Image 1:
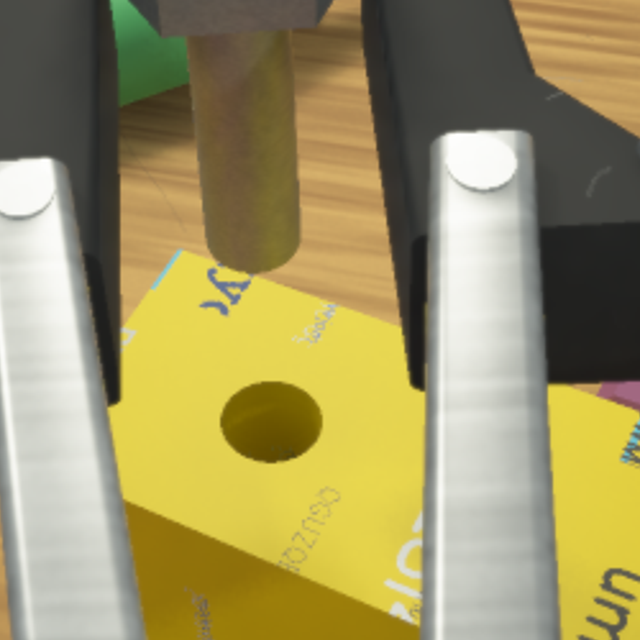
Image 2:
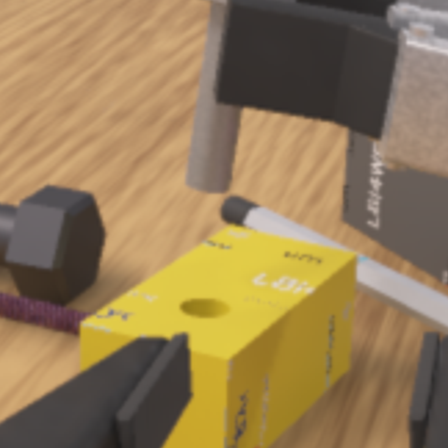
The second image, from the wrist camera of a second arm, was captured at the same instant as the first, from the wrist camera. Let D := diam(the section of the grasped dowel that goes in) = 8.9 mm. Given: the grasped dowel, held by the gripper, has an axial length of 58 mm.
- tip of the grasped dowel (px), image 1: (253, 234)
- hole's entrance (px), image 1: (271, 421)
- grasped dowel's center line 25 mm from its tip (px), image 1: (239, 51)
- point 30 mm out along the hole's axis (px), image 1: (254, 209)
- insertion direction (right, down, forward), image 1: [0.12, 0.80, 0.59]
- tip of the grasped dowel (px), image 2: (207, 185)
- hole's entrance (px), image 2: (205, 307)
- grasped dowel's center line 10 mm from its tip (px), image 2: (214, 136)
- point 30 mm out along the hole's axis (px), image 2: (210, 166)
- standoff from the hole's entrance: 26 mm
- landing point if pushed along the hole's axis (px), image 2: (202, 308)
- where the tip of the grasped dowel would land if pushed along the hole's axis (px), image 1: (268, 417)
